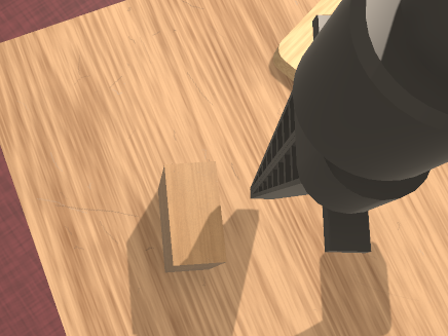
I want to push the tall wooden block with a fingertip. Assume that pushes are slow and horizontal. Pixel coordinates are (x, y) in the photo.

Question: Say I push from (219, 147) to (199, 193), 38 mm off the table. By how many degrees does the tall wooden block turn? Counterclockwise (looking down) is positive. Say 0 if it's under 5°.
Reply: 0
